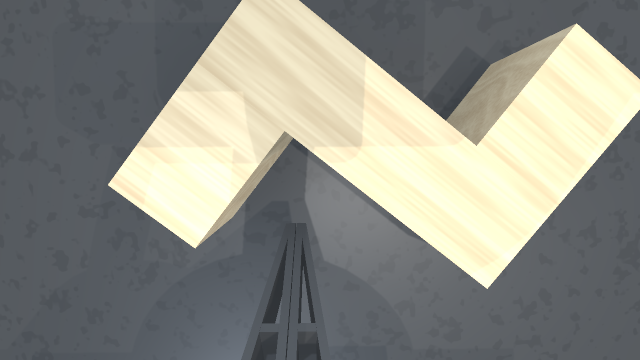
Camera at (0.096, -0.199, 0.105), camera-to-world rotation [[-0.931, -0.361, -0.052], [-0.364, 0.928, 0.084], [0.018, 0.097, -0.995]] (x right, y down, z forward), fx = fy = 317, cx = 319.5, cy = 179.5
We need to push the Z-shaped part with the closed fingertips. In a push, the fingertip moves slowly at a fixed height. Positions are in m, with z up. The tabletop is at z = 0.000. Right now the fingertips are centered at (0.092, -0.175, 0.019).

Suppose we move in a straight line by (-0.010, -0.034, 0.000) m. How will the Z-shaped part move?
It slides along with almost no turn.

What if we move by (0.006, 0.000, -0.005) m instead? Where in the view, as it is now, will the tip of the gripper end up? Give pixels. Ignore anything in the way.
(278, 224)

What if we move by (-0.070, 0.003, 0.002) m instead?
(526, 337)

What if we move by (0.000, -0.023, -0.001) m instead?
(326, 159)
